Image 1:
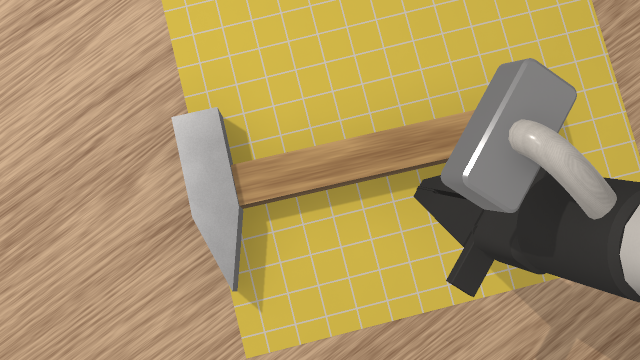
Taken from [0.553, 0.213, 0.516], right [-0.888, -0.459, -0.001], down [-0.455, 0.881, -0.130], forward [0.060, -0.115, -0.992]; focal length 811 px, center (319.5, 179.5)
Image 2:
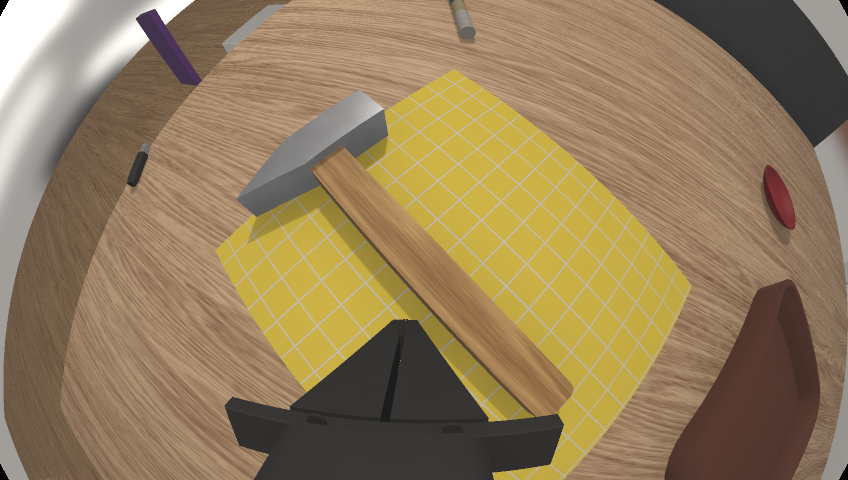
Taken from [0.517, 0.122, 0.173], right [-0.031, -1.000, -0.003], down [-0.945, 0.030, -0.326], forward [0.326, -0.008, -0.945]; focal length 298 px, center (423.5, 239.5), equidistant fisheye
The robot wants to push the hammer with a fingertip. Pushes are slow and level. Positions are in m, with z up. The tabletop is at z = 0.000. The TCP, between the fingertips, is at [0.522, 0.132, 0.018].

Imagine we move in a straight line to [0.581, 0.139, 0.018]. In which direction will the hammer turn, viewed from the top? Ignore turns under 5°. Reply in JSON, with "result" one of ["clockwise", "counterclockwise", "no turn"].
{"result": "counterclockwise"}

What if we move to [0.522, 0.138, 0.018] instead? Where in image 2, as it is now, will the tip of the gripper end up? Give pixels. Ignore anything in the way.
[394, 330]
